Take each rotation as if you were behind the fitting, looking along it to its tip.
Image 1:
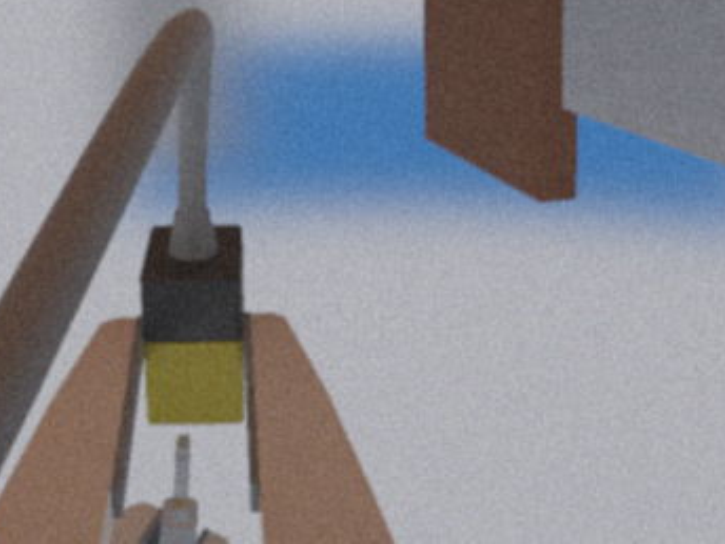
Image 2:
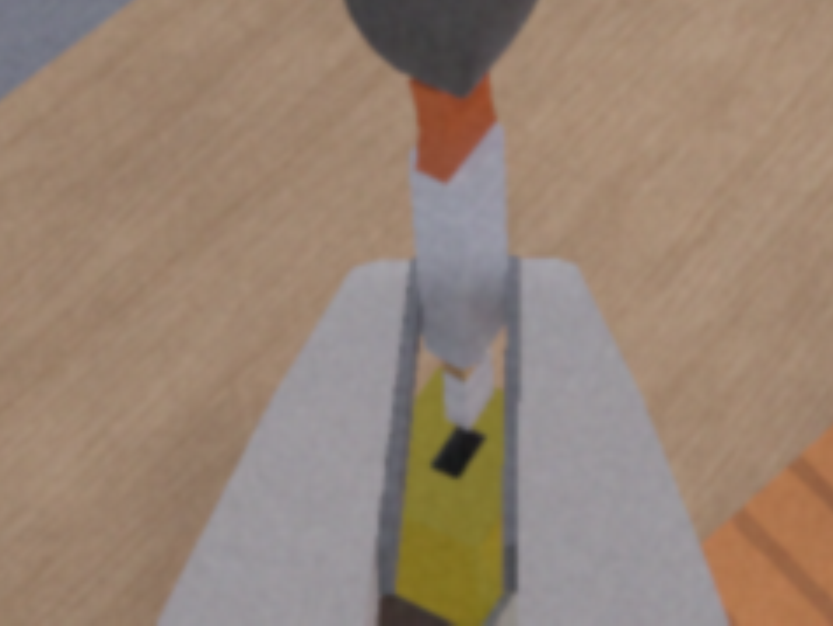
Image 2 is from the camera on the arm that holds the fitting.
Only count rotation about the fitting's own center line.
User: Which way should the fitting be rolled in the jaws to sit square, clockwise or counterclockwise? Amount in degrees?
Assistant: counterclockwise, 31.2 degrees
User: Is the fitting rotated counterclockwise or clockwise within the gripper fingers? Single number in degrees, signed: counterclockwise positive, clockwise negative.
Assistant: -31.2
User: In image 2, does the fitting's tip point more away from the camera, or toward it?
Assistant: away
